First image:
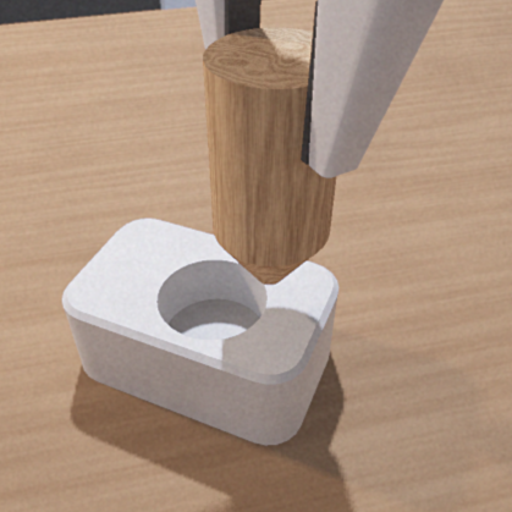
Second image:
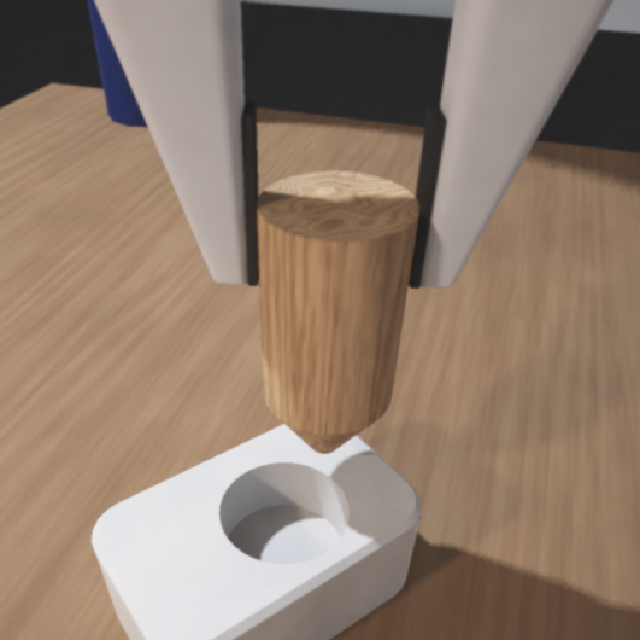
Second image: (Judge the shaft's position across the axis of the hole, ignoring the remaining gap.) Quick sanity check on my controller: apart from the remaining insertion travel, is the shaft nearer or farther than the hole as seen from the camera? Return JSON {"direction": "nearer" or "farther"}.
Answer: {"direction": "farther"}
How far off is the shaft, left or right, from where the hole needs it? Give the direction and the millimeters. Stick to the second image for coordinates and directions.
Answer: 9.2 mm right
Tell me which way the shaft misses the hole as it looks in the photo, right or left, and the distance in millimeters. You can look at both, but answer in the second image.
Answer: Right, 9.2 millimeters
